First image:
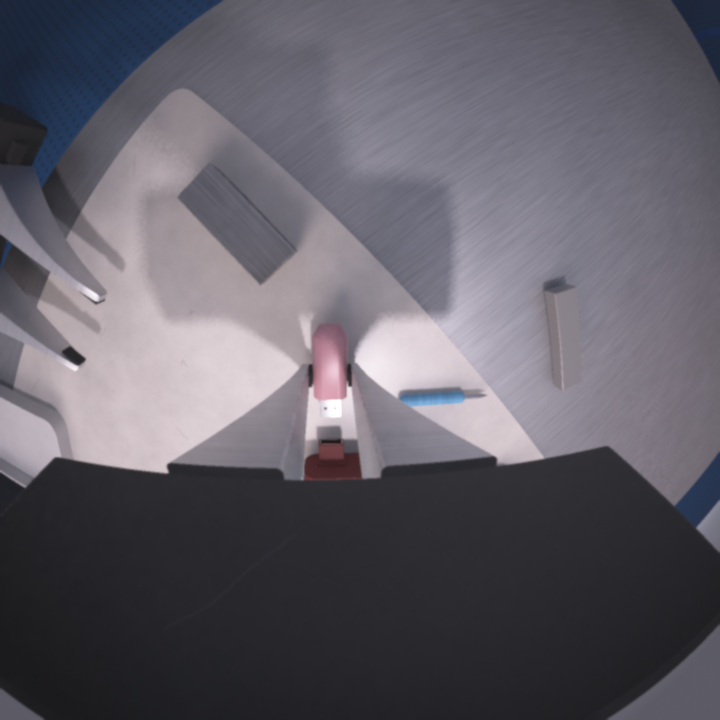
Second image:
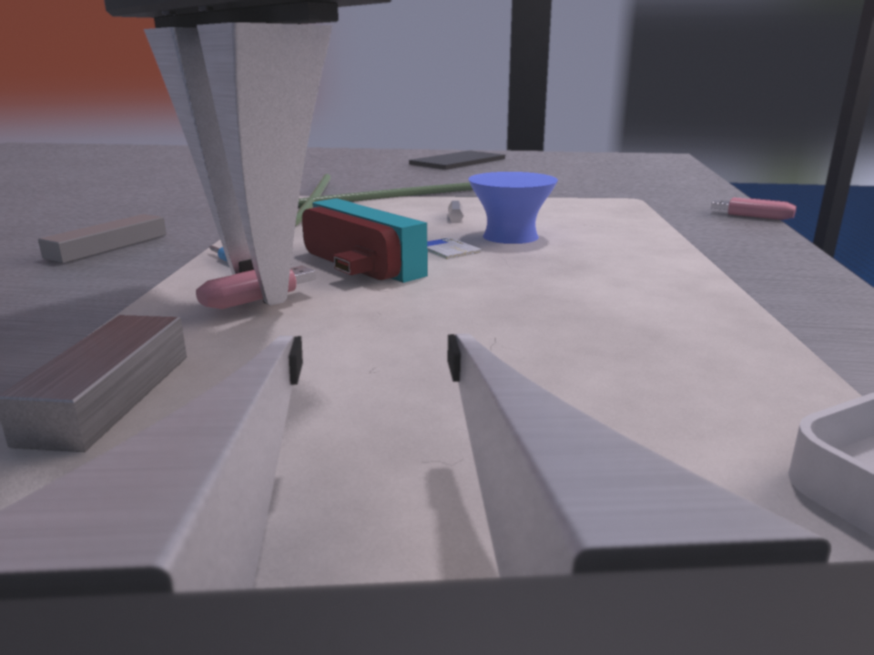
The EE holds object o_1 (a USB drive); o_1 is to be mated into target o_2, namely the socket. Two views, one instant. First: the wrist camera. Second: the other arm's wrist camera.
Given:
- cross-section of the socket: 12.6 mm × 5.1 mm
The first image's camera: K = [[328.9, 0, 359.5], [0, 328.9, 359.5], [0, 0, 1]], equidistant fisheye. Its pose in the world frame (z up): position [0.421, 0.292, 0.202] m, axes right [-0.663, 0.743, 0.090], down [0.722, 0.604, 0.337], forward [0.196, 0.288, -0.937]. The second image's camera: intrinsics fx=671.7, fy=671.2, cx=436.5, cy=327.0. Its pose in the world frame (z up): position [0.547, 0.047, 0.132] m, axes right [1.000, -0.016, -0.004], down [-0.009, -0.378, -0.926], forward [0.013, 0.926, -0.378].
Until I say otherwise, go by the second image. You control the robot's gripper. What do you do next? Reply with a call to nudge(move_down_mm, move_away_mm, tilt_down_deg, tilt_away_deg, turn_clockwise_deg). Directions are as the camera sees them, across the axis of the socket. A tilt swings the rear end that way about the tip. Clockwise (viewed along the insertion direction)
nudge(0.2, -0.1, 0, 0, 0)
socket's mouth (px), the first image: (331, 441)
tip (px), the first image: (330, 415)
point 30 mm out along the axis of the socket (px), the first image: (330, 397)
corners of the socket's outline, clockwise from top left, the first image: (320, 439), (341, 439), (341, 443), (320, 444)
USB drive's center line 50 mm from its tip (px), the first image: (329, 330)
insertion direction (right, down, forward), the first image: [-0.02, 0.94, 0.34]
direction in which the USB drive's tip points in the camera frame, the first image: [-0.02, 0.94, 0.34]
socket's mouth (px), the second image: (341, 264)
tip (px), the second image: (309, 272)
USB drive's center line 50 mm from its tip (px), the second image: (208, 296)
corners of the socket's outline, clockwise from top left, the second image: (334, 257), (349, 262), (349, 272), (335, 267)
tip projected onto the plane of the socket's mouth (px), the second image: (341, 264)
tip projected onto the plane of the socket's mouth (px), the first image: (331, 441)
